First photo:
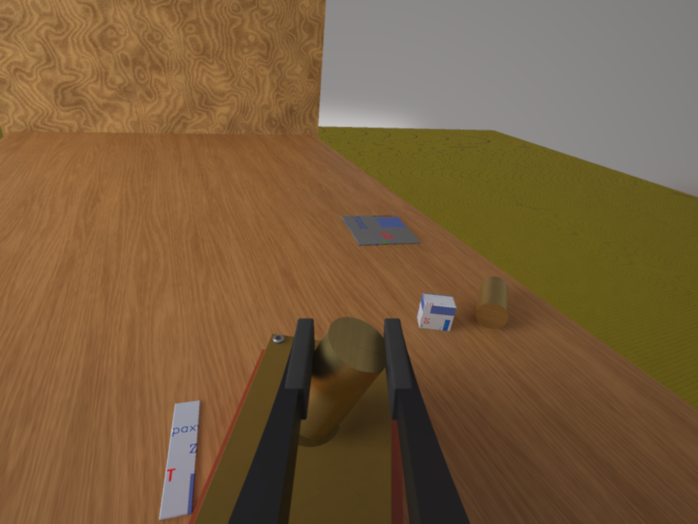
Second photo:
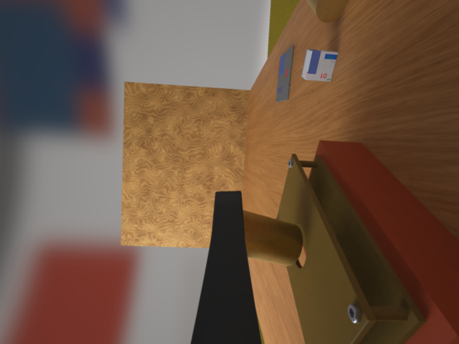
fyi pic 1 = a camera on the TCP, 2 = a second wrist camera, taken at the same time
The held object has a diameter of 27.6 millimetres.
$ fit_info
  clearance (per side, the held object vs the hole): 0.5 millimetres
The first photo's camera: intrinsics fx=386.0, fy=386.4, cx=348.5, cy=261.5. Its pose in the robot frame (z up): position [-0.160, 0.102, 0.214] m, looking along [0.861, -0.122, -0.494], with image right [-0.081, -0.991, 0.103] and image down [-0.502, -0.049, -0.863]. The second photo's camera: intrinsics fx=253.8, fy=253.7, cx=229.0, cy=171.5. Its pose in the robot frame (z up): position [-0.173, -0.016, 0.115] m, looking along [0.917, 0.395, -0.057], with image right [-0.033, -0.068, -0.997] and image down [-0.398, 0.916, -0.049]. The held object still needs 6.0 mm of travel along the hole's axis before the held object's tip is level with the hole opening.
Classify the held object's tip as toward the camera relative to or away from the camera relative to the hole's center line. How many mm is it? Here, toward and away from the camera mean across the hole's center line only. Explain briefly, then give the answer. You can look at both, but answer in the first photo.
The first photo: tip at (312, 410), hole at (310, 419)
The second photo: tip at (290, 244), hole at (298, 245)
Let g be the gap along the axis, d the offset away from the first photo's camera, and s the offset to the right in the first photo
s ≈ 0.4 mm
In the first photo it looks 3.9 mm out along the axis: 0.61 g + 0.79 d = 3.9
In the second photo it looks 5.7 mm out along the axis: 0.95 g + 0.23 d - 0.22 s = 5.7
Solving: g = 6.0 mm, d = 0.3 mm
Answer: away, 0.3 mm

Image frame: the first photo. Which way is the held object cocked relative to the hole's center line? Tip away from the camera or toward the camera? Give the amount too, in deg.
away, 6°

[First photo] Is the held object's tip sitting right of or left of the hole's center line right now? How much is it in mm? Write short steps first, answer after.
Tip at (312, 410), hole at (310, 419)
Gap along the axis ≈ 6.0 mm
Pushed straight in, it lands at (311, 419)
Its miss has a component of 0.8 px right
Scale that way ≈ 2.1 px/mm
Offset = 0.8 / 2.1 = 0.4 mm
Answer: right, 0.4 mm

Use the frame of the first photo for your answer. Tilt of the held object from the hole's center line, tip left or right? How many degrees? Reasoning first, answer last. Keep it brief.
Tip at (312, 410)
50 mm back along its center line: (358, 344)
If it were straight, that would be at (319, 327)
The difference has a component of 40.6 px right
At about 2.47 px/mm, that's 40.6 / 2.47 = 16.4 mm
Its rear end leans asin(16.4 / 50) = 19° that way, so its tip points left
Answer: left, 19°
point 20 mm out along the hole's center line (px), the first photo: (313, 390)
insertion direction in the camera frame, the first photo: [-0.10, 0.86, 0.49]
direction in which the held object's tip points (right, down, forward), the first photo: [-0.43, 0.74, 0.52]
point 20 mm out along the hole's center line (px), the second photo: (269, 244)
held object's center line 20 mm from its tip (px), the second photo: (263, 238)
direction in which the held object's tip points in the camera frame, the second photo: [0.91, 0.29, 0.29]
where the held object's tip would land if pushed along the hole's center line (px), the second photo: (298, 244)

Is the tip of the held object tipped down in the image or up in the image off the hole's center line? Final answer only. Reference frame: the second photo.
down

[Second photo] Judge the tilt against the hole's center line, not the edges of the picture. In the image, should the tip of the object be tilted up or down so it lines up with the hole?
up

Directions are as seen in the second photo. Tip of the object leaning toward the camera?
No

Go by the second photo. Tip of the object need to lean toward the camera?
Yes
